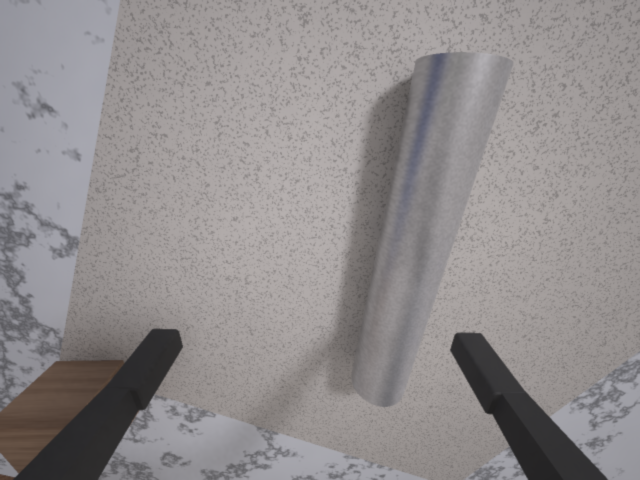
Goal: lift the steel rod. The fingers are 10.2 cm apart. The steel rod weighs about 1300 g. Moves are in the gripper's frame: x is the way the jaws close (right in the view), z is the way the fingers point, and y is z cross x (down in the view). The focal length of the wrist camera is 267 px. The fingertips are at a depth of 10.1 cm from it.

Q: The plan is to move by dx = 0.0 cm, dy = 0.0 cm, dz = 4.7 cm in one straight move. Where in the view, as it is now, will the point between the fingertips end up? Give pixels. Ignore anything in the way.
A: (318, 274)

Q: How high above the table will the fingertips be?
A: 1.8 cm

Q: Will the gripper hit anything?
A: Yes

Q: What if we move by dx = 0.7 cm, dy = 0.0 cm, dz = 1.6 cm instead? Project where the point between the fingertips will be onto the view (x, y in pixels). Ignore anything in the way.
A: (334, 312)

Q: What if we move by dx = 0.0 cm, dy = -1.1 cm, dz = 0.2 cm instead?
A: (317, 313)

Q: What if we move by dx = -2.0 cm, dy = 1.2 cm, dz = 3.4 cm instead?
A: (278, 307)

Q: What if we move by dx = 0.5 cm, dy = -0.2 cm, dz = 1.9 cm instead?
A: (328, 303)
